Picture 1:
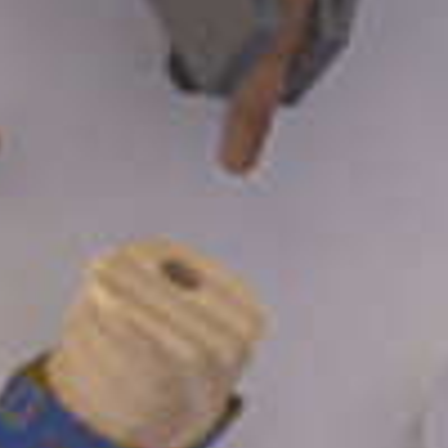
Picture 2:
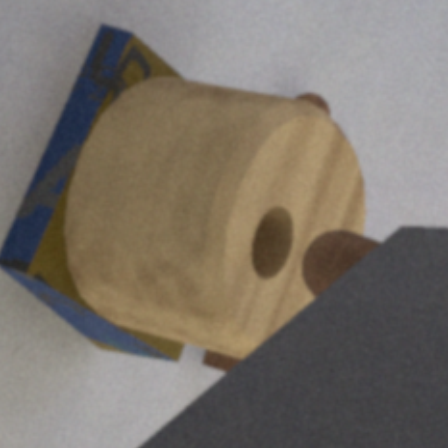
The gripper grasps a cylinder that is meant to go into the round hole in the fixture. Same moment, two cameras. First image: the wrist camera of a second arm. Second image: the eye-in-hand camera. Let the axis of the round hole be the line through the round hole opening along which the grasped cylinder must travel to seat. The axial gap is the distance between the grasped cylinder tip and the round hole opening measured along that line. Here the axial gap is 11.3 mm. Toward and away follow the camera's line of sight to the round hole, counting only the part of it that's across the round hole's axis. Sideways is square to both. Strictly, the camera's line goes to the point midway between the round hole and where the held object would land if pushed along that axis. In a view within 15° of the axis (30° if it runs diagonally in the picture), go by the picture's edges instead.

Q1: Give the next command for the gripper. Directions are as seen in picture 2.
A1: Swing the cylinder's back end 7 deg toward the top of the picture and 2 deg away from the viewer, pivoting on its leading end. Shift the cylinder 12 mm away from the viewer. Then guide it straight in.
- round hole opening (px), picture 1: (181, 274)
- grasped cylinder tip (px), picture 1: (231, 172)
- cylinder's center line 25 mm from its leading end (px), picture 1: (285, 7)
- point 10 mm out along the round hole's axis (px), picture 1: (209, 215)
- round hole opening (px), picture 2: (272, 242)
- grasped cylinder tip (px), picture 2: (310, 256)
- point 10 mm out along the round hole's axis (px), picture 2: (367, 264)
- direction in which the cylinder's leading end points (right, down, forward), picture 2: [-0.83, -0.22, 0.51]
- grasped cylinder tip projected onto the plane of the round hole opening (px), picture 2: (198, 230)
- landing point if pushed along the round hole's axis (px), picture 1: (201, 236)

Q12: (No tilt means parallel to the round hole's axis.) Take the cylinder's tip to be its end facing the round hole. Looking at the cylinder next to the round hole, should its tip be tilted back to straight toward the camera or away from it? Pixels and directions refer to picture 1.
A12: Its tip should be tilted back away from the camera.

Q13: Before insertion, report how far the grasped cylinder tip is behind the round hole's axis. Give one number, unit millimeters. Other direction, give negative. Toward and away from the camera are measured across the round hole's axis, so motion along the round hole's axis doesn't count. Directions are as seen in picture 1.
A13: 12
